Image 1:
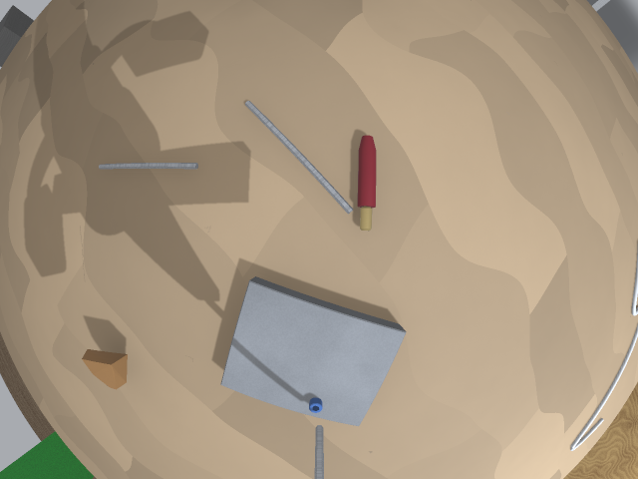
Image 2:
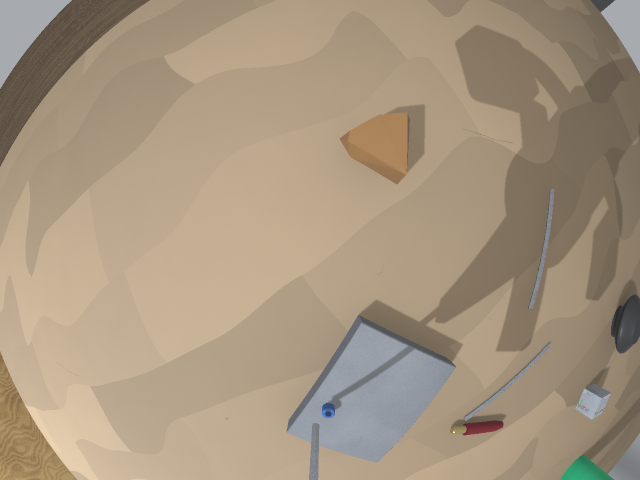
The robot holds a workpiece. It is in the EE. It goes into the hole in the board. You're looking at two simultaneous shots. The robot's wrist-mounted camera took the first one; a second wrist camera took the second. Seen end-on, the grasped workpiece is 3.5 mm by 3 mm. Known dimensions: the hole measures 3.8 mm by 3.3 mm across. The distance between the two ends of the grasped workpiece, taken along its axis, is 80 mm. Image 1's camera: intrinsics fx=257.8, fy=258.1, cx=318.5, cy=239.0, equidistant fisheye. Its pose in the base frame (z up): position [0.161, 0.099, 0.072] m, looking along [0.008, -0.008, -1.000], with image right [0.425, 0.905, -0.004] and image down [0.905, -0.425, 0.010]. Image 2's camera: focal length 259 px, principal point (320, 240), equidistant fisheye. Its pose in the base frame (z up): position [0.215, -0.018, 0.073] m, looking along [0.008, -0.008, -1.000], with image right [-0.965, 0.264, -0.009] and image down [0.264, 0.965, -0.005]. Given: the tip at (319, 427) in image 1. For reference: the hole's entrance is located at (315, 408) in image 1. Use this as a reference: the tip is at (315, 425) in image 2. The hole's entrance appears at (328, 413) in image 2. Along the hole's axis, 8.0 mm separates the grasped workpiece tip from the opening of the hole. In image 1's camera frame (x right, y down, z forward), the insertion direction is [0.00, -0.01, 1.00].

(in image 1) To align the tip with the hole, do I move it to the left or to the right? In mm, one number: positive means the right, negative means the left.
-2
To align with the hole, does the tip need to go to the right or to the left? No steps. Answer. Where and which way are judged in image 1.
left
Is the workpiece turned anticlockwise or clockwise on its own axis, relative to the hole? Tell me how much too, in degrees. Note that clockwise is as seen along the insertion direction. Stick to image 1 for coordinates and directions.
Hard to tell from this view: probably between 3° clockwise and 30° anticlockwise. I'd look again from closer, or from another side.
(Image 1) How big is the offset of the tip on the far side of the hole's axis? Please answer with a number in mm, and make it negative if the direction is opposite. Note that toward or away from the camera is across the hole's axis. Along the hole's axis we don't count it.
6
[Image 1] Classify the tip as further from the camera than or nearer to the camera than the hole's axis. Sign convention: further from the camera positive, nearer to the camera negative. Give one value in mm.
6
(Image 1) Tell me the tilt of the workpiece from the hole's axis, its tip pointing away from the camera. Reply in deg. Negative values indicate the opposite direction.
0
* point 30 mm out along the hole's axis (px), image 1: (314, 452)
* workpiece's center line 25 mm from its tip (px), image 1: (319, 466)
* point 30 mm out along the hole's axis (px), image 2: (329, 456)
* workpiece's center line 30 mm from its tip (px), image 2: (313, 472)
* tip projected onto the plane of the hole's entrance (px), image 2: (316, 415)
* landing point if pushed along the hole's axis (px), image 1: (319, 417)
